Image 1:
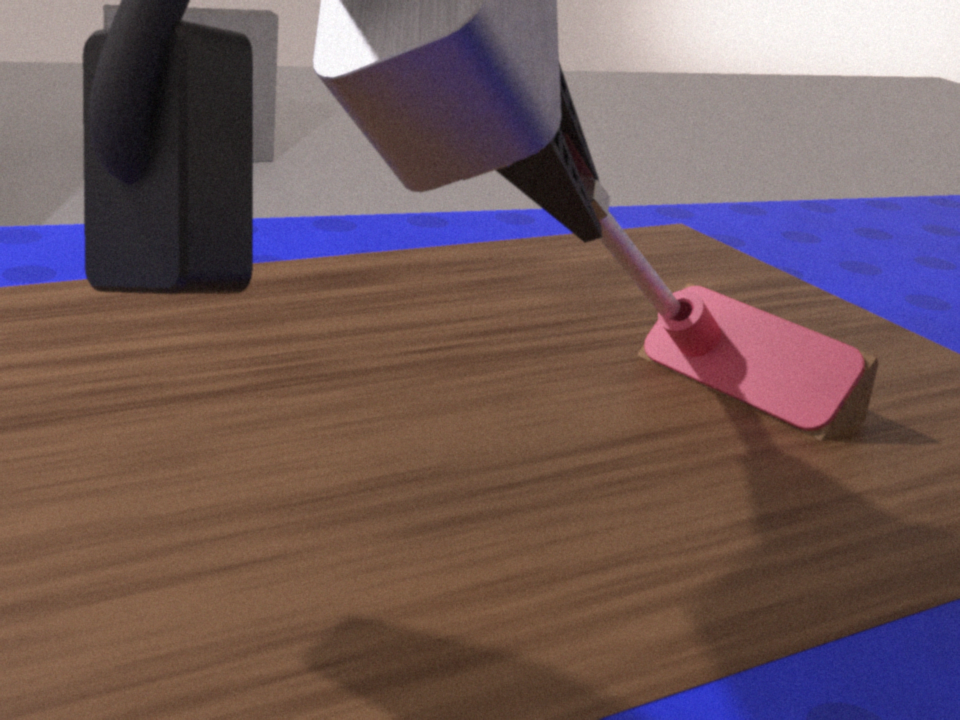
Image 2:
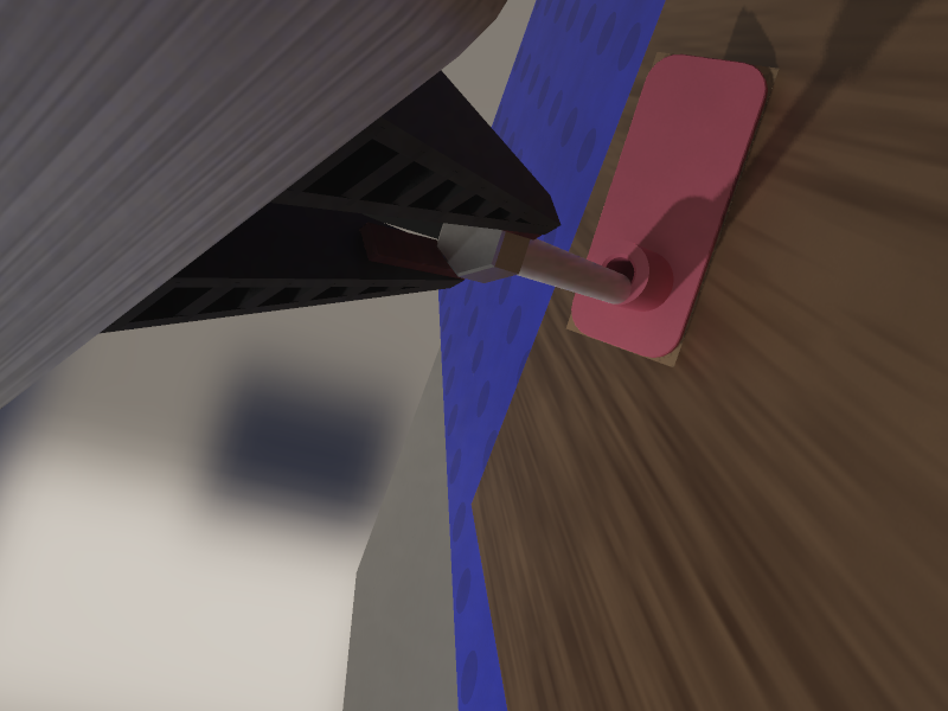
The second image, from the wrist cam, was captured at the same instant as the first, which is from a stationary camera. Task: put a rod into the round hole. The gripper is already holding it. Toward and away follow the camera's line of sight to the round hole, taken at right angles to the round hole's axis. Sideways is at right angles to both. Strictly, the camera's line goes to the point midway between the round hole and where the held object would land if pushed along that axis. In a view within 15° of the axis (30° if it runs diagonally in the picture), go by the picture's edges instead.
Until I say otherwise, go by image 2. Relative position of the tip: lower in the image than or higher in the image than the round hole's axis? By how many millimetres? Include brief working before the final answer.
Tip at (616, 288), round hole at (617, 272)
Gap along the axis ≈ 0.4 mm
Pushed straight in, it lands at (616, 288)
Its miss has a component of 15.7 px down in the image
Scale that way ≈ 3.74 px/mm
Offset = 15.7 / 3.74 = 4.2 mm
Final answer: Lower, 4.2 mm
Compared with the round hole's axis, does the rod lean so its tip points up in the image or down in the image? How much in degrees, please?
Down, 1°
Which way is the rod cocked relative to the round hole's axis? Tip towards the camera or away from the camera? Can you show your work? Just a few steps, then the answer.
Tip at (616, 288)
50 mm back along its center line: (540, 261)
If it were straight, that would be at (527, 263)
The difference has a component of 11.9 px towards the camera
At about 4.06 px/mm, that's 11.9 / 4.06 = 2.9 mm
Its back end leans asin(2.9 / 50) = 3° that way, so its tip points away from the camera
Final answer: Away
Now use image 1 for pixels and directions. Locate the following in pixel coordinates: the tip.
(669, 308)
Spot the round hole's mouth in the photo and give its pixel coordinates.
(680, 310)
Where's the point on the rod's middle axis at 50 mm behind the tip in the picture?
(616, 240)
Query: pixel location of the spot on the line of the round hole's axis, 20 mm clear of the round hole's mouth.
(661, 281)
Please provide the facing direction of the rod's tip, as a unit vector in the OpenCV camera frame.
[0.48, 0.44, 0.76]
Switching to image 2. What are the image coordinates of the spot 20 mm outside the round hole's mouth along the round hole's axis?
(587, 262)
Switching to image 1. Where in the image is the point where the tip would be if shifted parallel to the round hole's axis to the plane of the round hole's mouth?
(670, 309)
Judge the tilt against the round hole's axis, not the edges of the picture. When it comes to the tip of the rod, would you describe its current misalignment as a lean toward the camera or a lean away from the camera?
Away
